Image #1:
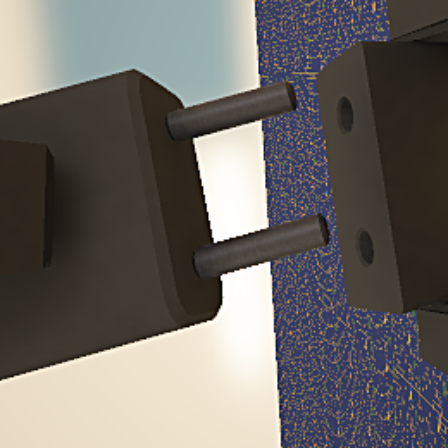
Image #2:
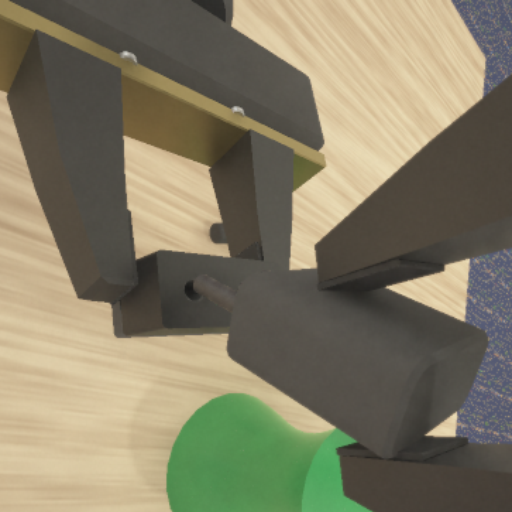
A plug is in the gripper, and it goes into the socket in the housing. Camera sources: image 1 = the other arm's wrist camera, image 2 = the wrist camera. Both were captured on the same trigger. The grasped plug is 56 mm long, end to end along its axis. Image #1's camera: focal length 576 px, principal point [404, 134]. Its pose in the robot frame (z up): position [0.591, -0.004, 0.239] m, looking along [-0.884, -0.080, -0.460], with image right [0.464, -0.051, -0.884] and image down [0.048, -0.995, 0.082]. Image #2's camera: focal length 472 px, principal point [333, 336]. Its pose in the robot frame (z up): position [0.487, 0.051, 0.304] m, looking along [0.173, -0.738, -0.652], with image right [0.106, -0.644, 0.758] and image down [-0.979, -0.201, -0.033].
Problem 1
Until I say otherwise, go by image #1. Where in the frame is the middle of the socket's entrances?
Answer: [354, 180]

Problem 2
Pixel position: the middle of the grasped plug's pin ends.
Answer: [309, 159]

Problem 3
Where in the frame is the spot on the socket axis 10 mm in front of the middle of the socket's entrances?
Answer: [287, 189]

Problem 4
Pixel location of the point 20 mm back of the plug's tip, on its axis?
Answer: [165, 199]

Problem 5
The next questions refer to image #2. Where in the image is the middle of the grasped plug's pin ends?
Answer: [233, 280]

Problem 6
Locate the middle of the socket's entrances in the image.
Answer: [228, 291]

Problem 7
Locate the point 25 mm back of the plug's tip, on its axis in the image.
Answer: [314, 322]

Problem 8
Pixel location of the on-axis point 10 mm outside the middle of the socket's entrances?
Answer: [254, 285]

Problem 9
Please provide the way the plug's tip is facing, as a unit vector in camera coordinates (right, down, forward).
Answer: [-0.77, -0.41, 0.49]

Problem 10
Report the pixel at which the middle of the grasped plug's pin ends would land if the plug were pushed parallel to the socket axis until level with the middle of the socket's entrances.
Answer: [216, 284]

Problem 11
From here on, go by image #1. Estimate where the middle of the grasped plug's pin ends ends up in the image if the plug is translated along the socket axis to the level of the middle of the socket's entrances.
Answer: [355, 155]

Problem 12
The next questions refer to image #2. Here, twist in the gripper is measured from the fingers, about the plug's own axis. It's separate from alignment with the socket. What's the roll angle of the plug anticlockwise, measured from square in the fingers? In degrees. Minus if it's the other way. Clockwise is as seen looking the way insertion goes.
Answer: 10

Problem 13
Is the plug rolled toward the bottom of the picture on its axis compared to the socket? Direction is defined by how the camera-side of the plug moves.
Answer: Yes

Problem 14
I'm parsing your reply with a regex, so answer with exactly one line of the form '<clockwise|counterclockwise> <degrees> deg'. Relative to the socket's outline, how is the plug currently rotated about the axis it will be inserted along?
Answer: counterclockwise 7 deg

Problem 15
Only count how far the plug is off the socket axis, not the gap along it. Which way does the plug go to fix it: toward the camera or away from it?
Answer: Away from the camera, 3.0 mm.

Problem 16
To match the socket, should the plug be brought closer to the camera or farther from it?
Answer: Farther

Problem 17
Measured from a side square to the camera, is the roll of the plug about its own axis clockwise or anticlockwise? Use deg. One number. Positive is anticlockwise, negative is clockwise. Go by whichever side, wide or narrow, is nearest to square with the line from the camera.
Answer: 24

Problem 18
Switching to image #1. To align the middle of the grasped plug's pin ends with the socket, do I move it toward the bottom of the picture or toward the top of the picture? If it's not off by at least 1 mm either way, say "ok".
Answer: Down

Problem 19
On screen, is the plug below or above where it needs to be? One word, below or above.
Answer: above

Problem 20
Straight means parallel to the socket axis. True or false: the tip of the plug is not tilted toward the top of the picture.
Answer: False

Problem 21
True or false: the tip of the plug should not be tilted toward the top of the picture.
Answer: True
